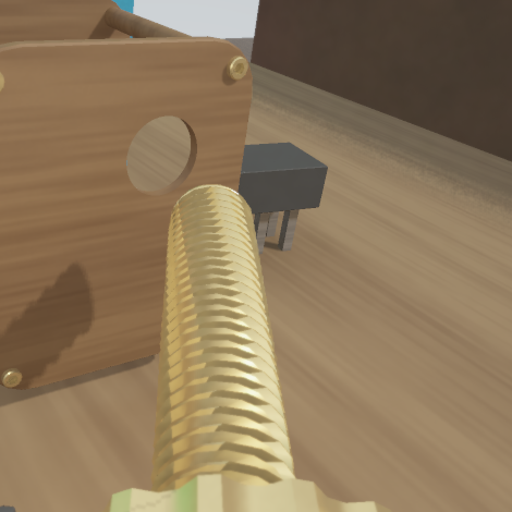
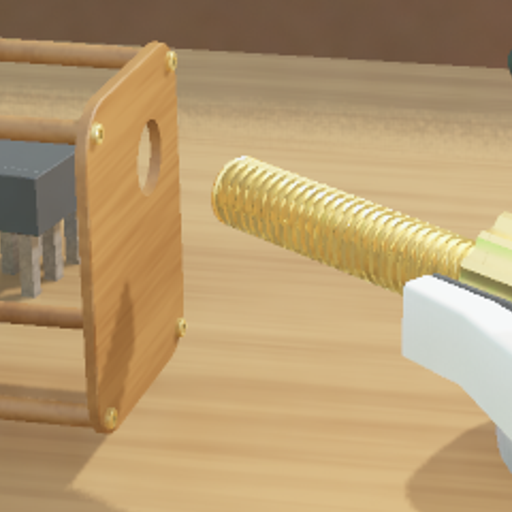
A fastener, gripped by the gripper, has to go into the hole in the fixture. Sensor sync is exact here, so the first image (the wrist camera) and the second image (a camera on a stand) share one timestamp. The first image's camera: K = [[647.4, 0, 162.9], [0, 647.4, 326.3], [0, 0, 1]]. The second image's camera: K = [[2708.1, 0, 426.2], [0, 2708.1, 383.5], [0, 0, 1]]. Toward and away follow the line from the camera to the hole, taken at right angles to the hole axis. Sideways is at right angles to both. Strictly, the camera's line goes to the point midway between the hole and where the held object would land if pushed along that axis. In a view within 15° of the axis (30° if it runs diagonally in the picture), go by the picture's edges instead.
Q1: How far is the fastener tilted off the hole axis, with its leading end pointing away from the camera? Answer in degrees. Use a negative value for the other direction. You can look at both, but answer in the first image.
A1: 26
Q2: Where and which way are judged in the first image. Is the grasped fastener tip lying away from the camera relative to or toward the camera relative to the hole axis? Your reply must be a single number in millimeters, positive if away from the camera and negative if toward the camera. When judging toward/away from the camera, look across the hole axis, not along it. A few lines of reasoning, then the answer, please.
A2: The first image: leading end at (210, 221), hole at (162, 157)
The second image: leading end at (236, 190), hole at (149, 157)
Let g be the gap along the axis, d the offset away from the first image's camera, and s the offset downward in the first image
s ≈ 4.8 mm
In the first image it looks 14.1 mm out along the axis: 0.59 g + 0.81 d - 0.02 s = 14.1
In the second image it looks 19.0 mm out along the axis: 0.96 g + 0.28 d - 0.08 s = 19.0
Solving: g = 19.1 mm, d = 3.6 mm
So: 3.6
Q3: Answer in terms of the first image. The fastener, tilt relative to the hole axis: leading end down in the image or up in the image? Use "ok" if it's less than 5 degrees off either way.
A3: Up
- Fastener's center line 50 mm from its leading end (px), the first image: (219, 395)
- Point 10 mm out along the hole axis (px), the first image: (188, 174)
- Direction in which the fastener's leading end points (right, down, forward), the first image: [0.04, -0.58, 0.82]
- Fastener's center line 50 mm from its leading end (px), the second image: (402, 254)
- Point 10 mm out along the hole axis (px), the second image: (194, 161)
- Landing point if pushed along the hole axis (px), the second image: (150, 183)
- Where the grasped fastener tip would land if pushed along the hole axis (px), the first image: (160, 184)
